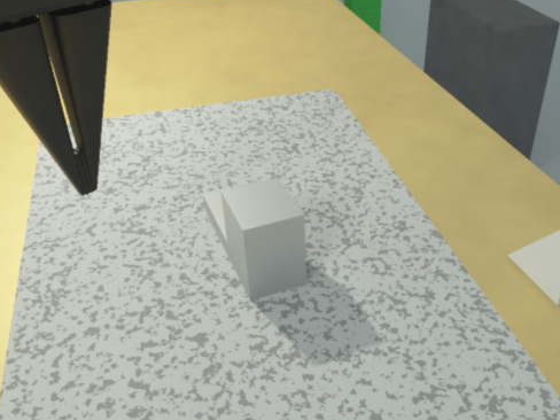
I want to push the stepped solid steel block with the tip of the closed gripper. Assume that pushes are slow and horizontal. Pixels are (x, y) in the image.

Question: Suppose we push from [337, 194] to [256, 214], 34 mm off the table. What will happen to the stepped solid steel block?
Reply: It slides, and turns counterclockwise by about 25° (seen from above).
